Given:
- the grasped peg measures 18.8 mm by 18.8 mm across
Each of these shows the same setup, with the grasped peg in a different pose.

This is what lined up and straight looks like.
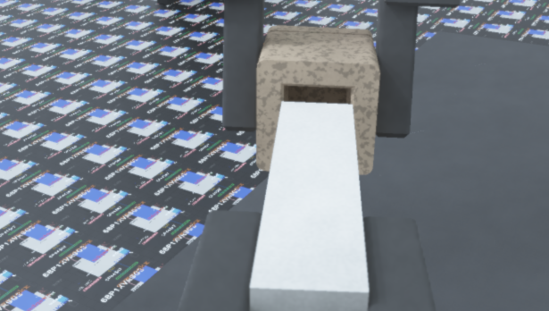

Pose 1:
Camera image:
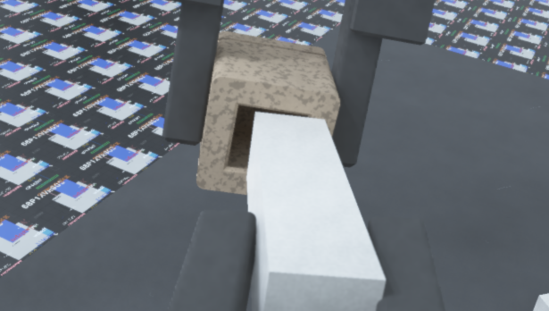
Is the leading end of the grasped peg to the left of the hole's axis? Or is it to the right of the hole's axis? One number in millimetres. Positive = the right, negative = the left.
5
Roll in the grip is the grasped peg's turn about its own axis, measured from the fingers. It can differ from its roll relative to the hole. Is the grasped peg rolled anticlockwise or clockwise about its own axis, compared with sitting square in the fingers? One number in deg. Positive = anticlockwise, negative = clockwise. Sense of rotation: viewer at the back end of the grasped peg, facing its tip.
-6.4
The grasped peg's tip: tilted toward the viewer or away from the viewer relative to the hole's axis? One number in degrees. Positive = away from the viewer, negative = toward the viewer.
7.2
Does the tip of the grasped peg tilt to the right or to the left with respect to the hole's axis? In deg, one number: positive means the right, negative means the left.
-1.2
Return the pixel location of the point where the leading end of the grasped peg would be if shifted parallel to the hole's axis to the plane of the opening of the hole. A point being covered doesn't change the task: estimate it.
(285,145)
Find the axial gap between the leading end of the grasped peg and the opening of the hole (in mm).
1 mm

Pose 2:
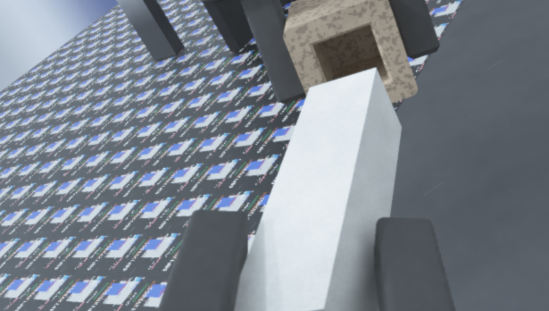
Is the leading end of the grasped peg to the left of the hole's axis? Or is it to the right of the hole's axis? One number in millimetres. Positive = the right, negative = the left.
0
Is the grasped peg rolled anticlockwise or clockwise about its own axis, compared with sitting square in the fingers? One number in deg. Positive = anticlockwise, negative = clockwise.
25.9
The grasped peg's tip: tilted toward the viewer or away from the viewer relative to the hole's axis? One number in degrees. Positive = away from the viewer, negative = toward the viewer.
-8.6
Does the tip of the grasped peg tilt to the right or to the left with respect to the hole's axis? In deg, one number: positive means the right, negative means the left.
10.1
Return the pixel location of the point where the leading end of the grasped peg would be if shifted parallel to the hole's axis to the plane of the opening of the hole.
(351,63)
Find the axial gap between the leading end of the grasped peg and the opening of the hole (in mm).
38 mm

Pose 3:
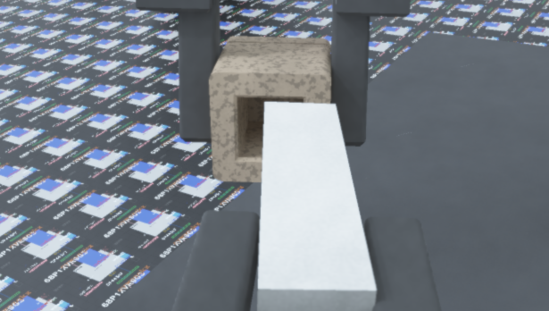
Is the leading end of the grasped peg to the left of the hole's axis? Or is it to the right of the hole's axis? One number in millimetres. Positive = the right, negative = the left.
8
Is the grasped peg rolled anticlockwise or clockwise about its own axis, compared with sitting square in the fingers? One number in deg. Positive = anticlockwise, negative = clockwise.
-1.2
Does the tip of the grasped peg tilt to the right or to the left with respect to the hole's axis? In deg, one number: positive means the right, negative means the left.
-4.0
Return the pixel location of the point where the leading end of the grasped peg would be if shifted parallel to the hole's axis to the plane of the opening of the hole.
(300,118)
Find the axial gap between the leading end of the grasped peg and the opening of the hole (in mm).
12 mm

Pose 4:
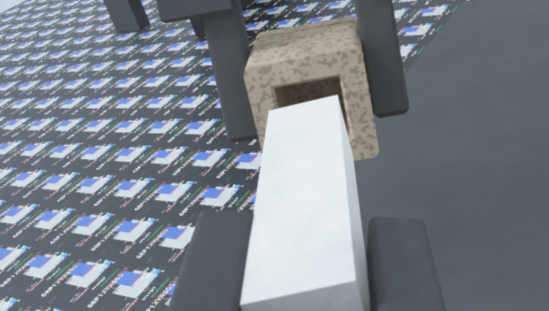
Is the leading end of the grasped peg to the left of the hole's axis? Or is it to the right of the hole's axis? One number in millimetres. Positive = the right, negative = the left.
0
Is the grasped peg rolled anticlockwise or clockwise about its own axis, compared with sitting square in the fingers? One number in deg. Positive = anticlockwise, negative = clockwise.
16.1
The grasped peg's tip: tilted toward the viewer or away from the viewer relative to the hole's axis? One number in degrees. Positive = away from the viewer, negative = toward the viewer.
-0.3
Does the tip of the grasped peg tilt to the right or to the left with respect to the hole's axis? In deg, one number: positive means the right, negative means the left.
-1.3
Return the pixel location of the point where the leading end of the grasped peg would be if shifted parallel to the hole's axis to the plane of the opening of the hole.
(312,113)
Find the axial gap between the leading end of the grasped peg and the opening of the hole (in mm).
15 mm

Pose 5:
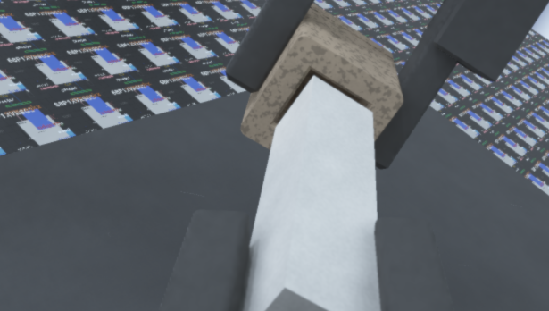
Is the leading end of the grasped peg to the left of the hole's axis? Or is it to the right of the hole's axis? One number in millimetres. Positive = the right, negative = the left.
1
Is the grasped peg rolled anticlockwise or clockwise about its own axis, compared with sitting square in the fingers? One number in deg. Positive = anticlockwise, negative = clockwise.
-31.5
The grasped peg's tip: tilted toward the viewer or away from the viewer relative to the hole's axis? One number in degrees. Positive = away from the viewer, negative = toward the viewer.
-4.0
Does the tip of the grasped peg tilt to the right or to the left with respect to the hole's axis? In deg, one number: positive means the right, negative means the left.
1.5
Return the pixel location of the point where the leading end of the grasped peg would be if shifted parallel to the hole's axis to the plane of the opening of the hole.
(324,109)
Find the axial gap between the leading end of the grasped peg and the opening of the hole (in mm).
7 mm
